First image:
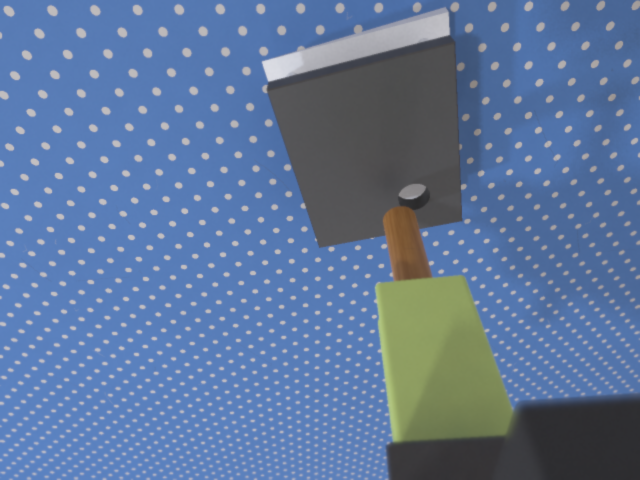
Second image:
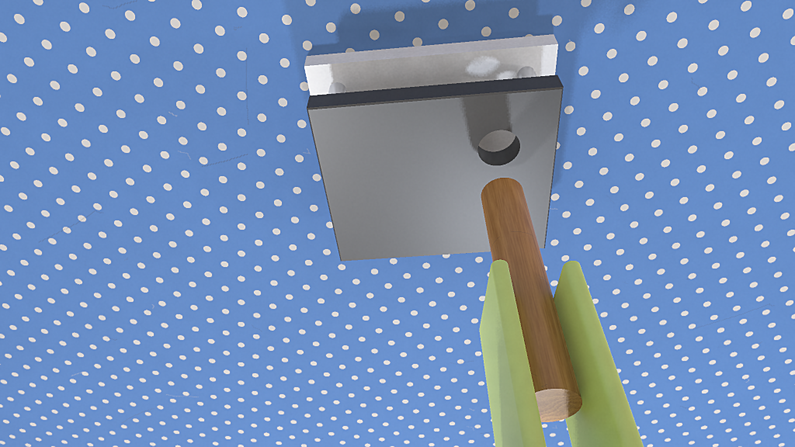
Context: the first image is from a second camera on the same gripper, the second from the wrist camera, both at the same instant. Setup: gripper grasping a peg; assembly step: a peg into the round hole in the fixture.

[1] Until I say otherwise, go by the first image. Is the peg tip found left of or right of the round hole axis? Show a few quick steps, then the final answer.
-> Tip at x=399, y=219, round hole at x=414, y=197
Gap along the axis ≈ 11.4 mm
Pushed straight in, it lands at x=394, y=199
Its miss has a component of 19.1 px left
Scale that way ≈ 2.89 px/mm
Offset = 19.1 / 2.89 = 6.6 mm
Answer: left
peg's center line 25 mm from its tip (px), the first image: x=411, y=271
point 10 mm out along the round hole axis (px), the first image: x=418, y=214
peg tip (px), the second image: x=502, y=194
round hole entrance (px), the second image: x=498, y=148
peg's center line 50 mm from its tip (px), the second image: x=538, y=354
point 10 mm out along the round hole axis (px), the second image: x=504, y=170
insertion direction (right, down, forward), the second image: [0.00, -0.66, 0.75]
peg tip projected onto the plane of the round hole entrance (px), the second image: x=496, y=169

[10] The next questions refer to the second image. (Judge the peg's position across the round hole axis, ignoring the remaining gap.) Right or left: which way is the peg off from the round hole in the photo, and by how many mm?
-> Left, 2.0 mm
